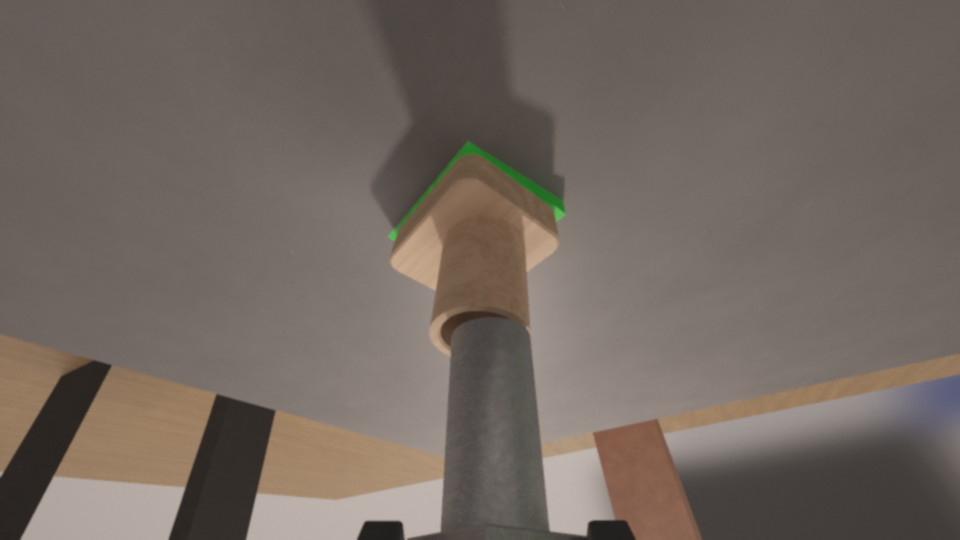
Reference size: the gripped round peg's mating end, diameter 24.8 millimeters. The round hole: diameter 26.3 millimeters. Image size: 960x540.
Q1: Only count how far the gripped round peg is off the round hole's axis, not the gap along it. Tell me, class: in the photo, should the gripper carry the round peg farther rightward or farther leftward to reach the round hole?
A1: It should carry it farther leftward.
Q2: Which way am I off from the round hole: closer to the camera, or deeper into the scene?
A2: Closer to the camera.
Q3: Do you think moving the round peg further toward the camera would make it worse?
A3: Yes
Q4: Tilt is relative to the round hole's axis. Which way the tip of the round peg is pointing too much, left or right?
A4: It points too much to the left.
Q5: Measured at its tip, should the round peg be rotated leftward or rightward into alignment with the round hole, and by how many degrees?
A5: Rightward, 2°
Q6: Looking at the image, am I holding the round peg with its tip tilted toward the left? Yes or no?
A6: Yes
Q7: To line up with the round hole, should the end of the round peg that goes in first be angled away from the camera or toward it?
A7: away
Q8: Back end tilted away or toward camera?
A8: away
